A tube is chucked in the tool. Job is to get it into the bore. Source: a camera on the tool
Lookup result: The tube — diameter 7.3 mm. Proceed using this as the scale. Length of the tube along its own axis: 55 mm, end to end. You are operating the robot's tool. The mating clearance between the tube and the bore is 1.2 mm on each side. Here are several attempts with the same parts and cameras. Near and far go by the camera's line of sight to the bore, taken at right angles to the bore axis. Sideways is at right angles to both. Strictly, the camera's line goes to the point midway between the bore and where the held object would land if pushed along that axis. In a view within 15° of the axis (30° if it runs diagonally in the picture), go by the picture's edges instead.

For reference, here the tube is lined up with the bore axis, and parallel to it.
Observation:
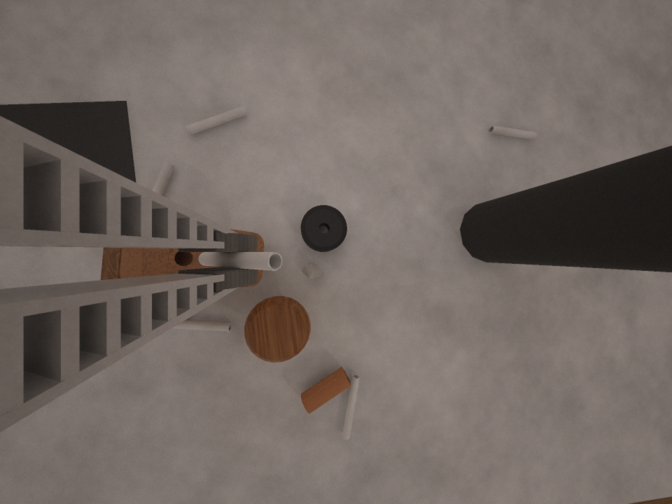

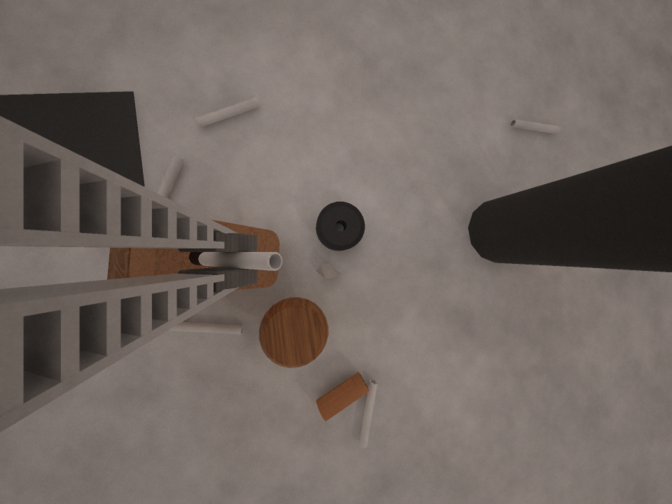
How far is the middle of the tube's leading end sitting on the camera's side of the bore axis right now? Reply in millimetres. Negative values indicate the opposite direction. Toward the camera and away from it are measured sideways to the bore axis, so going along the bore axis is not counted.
0.4

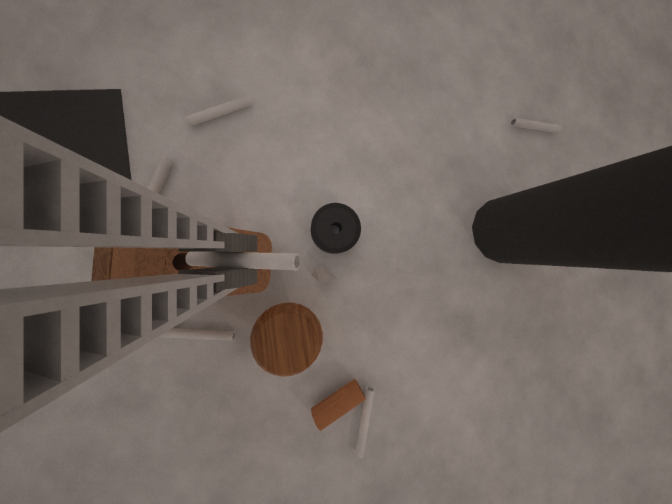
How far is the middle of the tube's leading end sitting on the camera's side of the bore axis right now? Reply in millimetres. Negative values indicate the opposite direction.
0.9

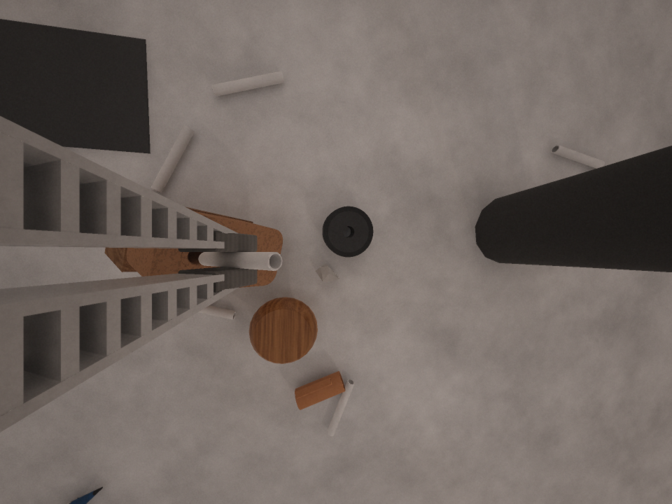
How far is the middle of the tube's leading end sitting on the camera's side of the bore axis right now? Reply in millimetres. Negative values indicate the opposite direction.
-1.4

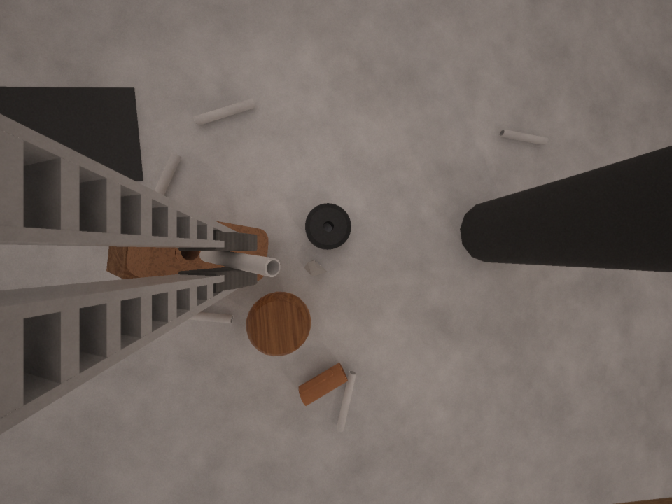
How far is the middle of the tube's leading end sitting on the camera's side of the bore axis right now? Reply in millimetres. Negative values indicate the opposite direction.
2.3

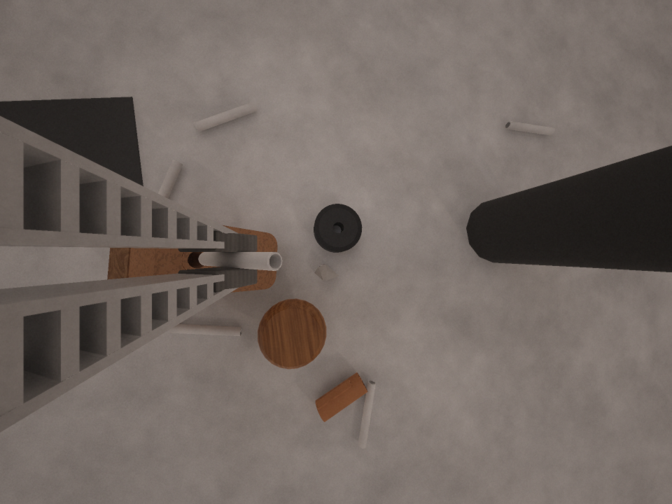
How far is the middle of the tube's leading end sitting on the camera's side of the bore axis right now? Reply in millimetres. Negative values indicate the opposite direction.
0.9

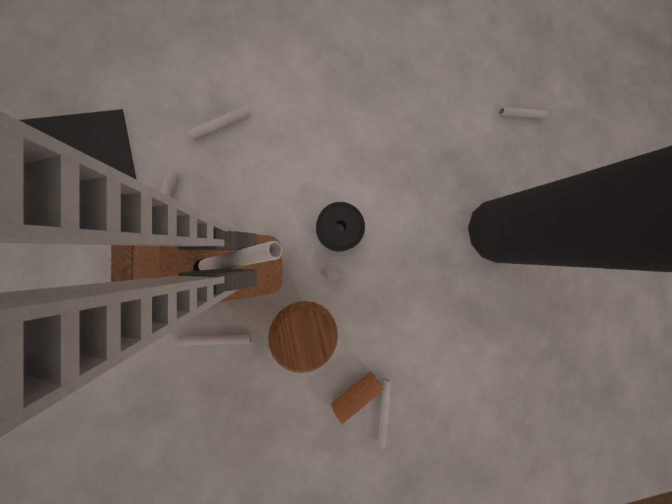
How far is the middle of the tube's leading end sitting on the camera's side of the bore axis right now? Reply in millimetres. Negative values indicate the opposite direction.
1.3

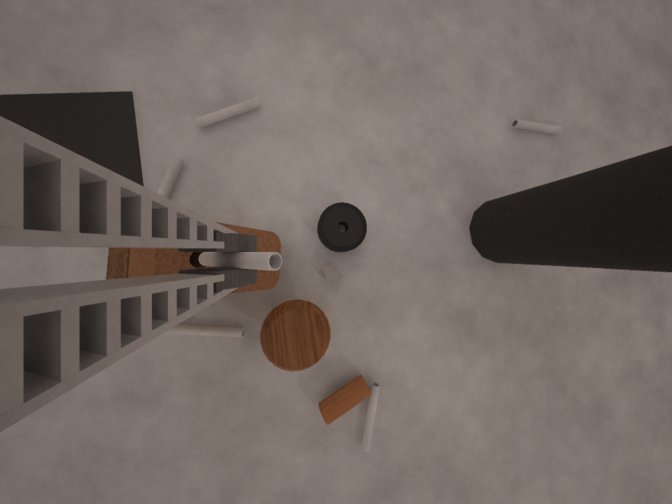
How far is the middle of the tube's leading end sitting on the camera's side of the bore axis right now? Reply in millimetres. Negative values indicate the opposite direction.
-0.4
